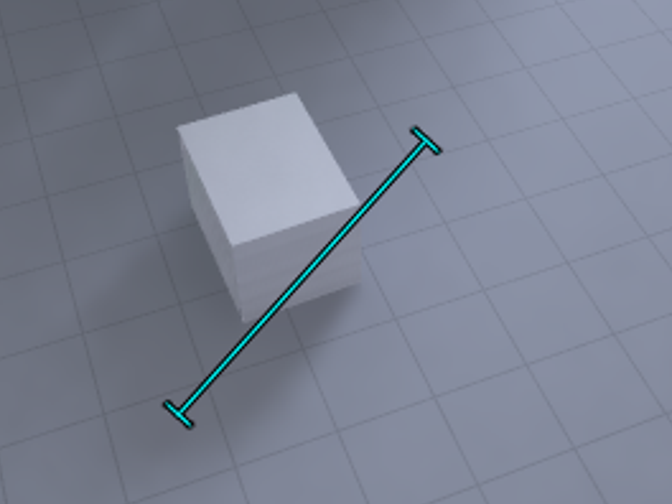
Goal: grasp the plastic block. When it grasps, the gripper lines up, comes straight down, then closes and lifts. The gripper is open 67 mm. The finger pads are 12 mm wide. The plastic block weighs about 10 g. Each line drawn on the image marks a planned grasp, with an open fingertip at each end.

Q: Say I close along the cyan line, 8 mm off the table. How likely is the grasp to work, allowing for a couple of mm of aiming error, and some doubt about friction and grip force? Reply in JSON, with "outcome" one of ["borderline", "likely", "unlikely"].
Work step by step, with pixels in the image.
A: Open fingertips: [178, 414] and [426, 140]
Way in: clear.
The fingers overlap it by 12 mm from their tips.
They meet a corner or a slope.
That's too steep for friction to hold.
Answer: {"outcome": "unlikely"}
